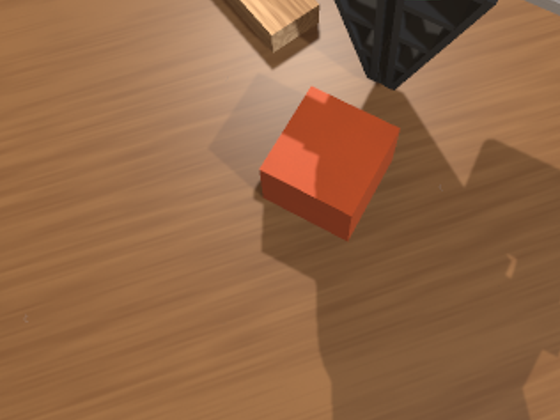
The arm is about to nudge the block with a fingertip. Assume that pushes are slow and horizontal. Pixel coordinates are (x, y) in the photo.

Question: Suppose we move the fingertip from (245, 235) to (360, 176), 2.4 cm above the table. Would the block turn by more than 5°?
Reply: Yes.
